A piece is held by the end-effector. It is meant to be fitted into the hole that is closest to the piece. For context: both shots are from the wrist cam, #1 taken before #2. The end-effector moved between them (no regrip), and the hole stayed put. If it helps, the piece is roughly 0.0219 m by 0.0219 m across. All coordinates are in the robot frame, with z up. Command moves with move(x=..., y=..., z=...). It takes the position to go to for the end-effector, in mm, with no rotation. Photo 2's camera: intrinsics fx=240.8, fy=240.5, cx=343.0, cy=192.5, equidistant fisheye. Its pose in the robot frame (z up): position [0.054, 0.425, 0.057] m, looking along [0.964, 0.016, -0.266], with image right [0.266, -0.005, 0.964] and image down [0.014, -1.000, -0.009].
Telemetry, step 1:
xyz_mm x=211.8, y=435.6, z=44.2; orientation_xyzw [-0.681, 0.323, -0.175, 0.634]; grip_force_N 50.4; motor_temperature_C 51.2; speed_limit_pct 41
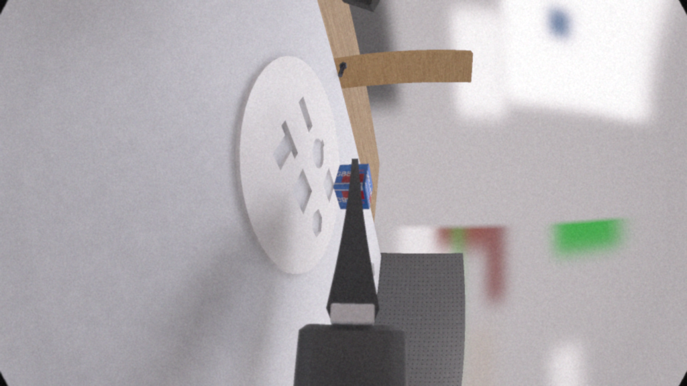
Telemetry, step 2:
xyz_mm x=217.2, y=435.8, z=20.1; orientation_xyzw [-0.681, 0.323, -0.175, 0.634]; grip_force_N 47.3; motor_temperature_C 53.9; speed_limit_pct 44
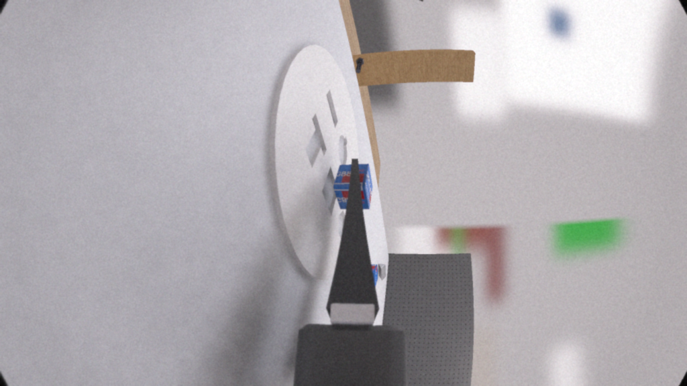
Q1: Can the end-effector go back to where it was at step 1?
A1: move(x=211.8, y=435.6, z=44.2)
